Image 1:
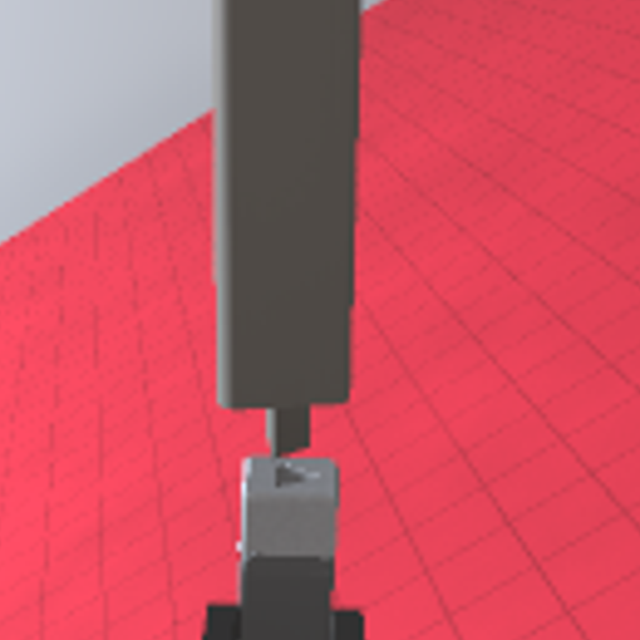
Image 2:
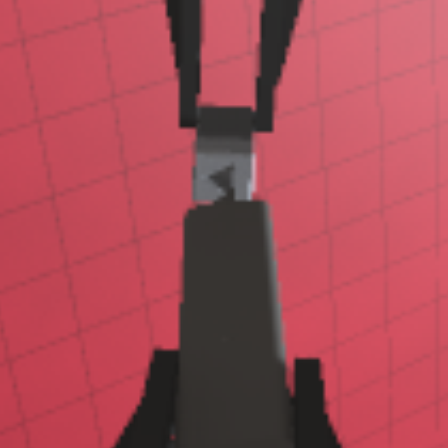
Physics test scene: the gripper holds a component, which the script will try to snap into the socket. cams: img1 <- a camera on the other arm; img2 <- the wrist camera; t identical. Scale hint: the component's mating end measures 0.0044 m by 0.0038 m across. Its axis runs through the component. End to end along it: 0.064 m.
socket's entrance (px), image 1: [291, 475]
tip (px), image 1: [283, 449]
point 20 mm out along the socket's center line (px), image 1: [299, 269]
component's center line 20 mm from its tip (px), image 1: [285, 243]
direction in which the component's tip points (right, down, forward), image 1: [-0.01, 0.90, 0.43]
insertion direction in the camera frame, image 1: [-0.04, 0.89, 0.46]
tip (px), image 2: [227, 201]
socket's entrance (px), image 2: [223, 179]
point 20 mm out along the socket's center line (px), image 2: [219, 234]
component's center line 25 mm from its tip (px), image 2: [229, 281]
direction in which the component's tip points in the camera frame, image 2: [-0.01, -0.46, 0.89]
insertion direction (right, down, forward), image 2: [0.02, -0.43, 0.90]
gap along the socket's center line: 1 mm
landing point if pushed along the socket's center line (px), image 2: [227, 198]
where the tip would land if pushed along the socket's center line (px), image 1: [283, 460]

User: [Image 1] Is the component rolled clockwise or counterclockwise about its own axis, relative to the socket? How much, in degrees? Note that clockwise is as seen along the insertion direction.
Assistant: Hard to tell from this view: probably between 16.0° clockwise and 19.0° counterclockwise. I'd look again from closer, or from another side.

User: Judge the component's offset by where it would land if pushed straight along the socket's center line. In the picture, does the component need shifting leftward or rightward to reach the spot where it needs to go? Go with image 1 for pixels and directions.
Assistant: It needs shifting rightward.

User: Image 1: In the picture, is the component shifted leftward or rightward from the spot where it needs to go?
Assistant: It's shifted leftward.

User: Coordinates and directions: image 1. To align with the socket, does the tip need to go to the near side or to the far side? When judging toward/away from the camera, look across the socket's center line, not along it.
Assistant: near side

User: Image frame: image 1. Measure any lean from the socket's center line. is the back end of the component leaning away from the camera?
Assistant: yes

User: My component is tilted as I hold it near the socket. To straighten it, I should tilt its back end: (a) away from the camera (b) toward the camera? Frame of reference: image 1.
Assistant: b

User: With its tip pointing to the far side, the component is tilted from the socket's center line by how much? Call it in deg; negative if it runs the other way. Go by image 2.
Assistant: -1.8

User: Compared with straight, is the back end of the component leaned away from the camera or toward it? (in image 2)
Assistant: Away from the camera
